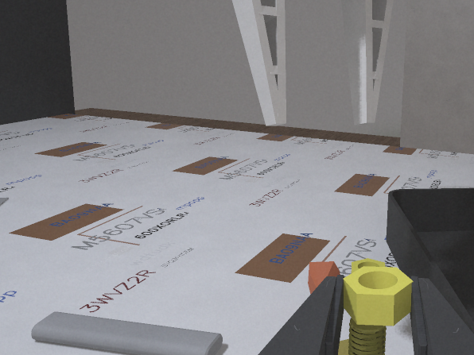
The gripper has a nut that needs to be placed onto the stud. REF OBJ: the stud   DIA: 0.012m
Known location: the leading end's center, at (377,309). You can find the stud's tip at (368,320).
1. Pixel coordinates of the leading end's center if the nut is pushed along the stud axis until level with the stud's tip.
(377,318)

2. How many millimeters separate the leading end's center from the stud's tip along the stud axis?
2.9 mm

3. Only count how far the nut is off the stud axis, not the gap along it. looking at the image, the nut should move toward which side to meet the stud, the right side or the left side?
the left side

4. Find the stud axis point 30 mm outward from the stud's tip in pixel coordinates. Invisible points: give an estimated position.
(371,231)

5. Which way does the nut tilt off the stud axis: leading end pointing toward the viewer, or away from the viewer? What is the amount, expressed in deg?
Toward, 1 degree

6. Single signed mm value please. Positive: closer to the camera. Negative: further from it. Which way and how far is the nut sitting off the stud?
-1.6
